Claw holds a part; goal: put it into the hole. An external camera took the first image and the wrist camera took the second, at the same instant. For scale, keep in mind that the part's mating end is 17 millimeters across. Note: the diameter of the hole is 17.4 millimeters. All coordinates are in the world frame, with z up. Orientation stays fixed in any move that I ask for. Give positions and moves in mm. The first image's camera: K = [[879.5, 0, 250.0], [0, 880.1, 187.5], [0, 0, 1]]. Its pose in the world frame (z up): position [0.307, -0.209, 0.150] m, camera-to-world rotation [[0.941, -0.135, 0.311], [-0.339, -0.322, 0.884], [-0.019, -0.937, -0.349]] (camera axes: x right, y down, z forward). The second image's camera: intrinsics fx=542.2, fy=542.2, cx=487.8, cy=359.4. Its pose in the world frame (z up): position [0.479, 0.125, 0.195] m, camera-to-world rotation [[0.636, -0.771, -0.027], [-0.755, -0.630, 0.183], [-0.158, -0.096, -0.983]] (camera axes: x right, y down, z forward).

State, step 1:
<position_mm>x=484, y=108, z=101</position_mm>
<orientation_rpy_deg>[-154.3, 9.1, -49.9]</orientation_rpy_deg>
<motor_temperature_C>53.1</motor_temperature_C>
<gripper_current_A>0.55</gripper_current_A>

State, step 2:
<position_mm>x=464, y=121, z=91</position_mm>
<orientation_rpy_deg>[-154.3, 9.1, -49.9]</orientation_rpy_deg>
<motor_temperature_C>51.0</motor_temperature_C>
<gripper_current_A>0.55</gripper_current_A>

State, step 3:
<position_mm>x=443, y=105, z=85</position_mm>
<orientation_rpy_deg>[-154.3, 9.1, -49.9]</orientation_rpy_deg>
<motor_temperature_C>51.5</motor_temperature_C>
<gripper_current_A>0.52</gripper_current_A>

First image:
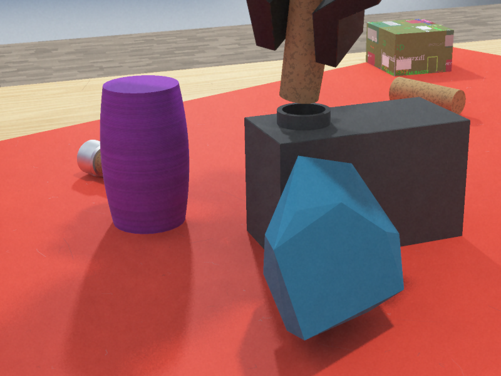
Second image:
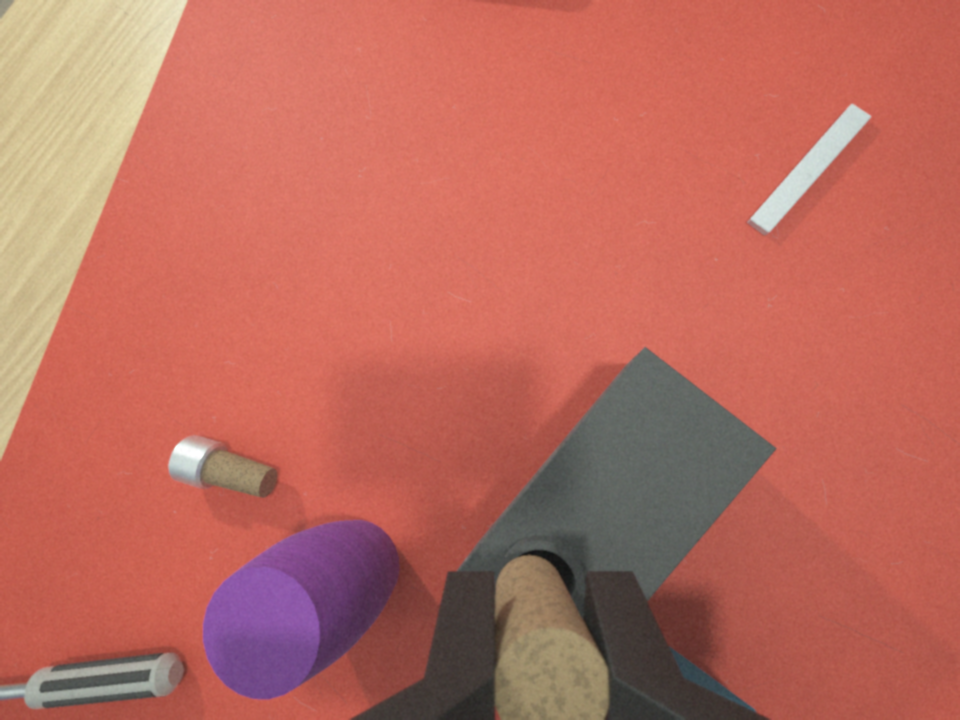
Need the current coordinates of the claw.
x=443, y=105, z=85
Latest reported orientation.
[-154.3, 9.1, -49.9]
